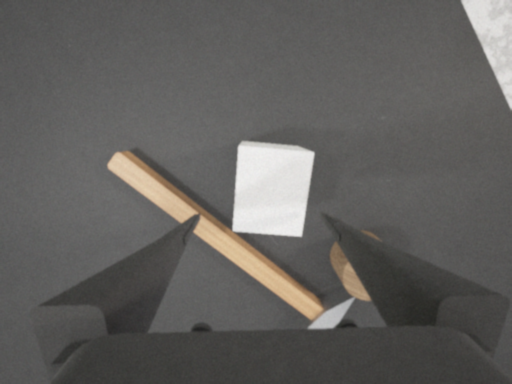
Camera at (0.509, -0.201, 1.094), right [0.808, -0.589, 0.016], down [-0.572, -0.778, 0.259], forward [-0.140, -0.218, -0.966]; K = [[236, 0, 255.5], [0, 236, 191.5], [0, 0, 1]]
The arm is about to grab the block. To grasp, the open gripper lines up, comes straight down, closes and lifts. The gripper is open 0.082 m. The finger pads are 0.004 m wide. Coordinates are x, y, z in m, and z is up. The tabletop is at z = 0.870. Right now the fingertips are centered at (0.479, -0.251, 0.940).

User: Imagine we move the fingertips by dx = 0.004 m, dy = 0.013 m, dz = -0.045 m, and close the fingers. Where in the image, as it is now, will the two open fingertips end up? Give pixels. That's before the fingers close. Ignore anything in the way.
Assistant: (206, 183) and (301, 181)

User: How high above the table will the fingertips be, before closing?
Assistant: 0.025 m

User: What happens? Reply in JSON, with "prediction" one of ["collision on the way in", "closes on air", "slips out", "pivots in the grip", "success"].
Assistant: {"prediction": "success"}

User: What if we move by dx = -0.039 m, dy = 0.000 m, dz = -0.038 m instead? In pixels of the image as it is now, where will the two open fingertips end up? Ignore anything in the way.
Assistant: (174, 225) and (269, 224)

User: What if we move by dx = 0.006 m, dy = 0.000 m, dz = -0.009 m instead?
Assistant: (210, 206) and (322, 204)

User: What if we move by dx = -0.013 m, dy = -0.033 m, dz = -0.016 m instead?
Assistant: (219, 249) and (322, 247)

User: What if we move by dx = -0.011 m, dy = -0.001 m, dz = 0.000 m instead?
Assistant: (189, 226) and (306, 224)

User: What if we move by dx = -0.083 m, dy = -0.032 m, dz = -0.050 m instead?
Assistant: (166, 269) and (250, 267)

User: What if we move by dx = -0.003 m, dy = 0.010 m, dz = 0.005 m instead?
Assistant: (185, 209) and (309, 206)

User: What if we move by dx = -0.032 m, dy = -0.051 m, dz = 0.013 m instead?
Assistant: (208, 303) and (324, 300)
